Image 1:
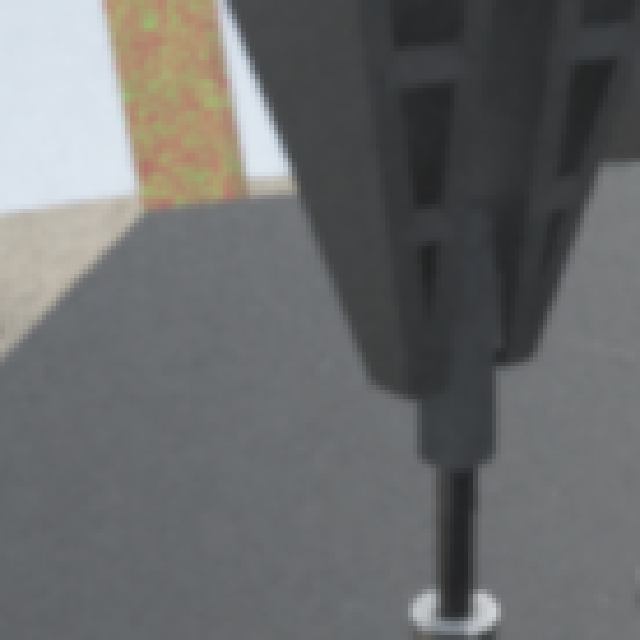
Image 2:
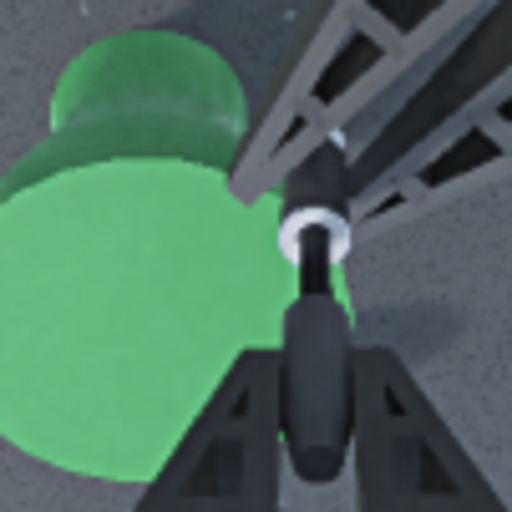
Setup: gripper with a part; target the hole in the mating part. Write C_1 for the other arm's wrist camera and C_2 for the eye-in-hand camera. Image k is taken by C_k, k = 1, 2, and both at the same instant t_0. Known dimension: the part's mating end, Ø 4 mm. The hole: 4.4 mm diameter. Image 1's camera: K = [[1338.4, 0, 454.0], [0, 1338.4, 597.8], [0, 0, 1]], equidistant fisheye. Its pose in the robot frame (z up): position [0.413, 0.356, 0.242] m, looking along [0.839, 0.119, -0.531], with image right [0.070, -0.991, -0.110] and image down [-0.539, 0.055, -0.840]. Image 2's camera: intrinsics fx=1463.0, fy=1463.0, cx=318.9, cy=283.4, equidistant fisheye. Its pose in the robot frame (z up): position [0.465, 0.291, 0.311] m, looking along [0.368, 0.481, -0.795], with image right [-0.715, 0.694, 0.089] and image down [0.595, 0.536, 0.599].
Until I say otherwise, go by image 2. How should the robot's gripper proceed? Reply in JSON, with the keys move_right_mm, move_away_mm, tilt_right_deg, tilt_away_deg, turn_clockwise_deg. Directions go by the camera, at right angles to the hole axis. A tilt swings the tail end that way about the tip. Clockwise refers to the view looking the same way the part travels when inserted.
{"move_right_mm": 0.0, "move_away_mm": 0.2, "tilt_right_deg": 0, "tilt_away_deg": 0, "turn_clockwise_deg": 0}
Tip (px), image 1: (455, 610)
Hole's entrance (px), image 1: (454, 611)
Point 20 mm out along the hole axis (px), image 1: (454, 434)
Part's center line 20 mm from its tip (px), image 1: (456, 433)
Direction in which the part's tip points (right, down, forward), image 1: [0.00, 0.84, 0.54]
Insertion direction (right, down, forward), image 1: [0.00, 0.84, 0.54]
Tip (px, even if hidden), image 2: (314, 238)
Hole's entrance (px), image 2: (314, 238)
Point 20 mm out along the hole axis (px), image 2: (316, 333)
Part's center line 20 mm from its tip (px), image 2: (316, 332)
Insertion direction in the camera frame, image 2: [-0.01, -0.54, 0.84]
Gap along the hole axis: 0.2 mm
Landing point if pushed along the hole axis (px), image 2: (314, 237)
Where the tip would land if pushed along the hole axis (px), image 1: (455, 612)
